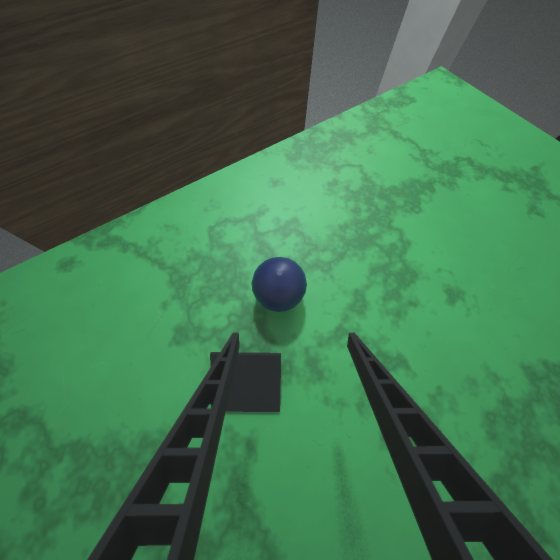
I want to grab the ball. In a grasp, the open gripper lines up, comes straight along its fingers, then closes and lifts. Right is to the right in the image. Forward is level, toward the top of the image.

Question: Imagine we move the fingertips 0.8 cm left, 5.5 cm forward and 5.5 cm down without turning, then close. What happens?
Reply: It's held firmly, and lifts cleanly.
